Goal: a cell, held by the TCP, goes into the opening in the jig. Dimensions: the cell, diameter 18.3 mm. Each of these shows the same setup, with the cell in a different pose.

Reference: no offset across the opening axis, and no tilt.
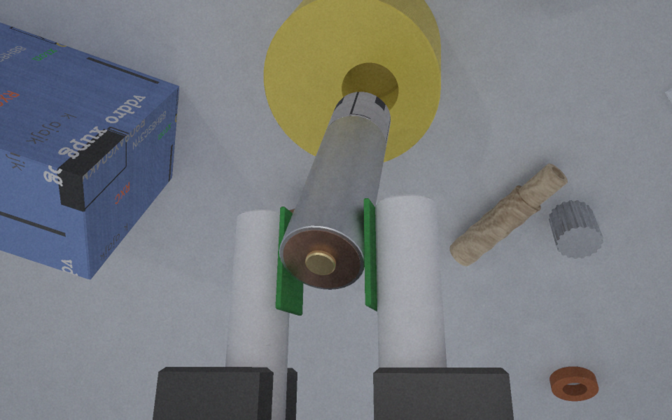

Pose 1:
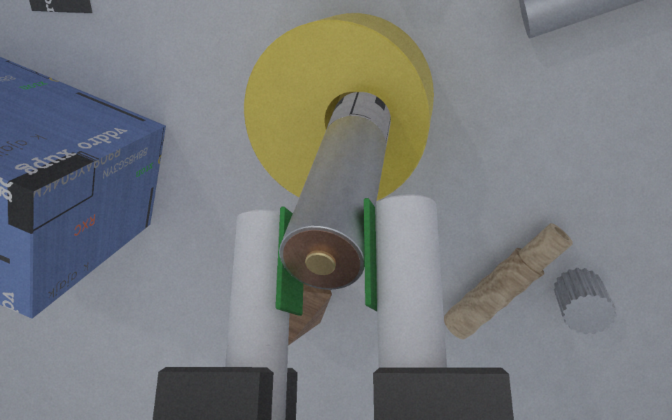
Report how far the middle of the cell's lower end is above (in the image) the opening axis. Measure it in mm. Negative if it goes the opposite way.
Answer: 2.8
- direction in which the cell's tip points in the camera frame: [0.17, -0.61, 0.77]
